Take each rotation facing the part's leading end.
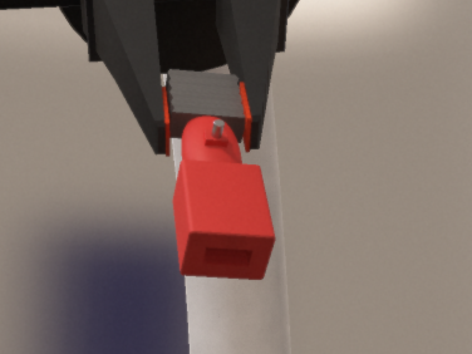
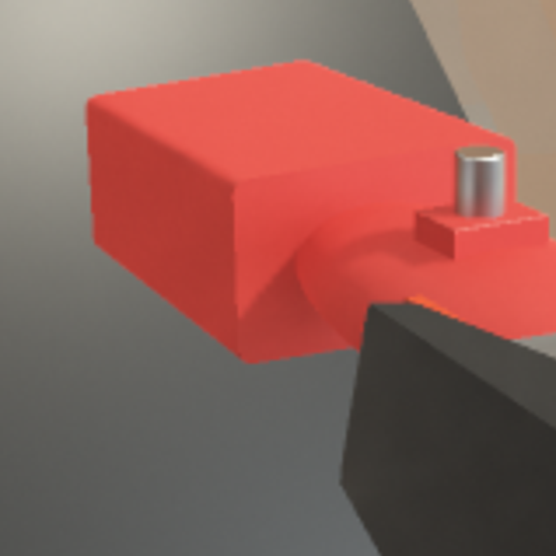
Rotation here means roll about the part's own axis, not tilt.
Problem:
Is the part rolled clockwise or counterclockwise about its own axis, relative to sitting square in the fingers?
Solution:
clockwise
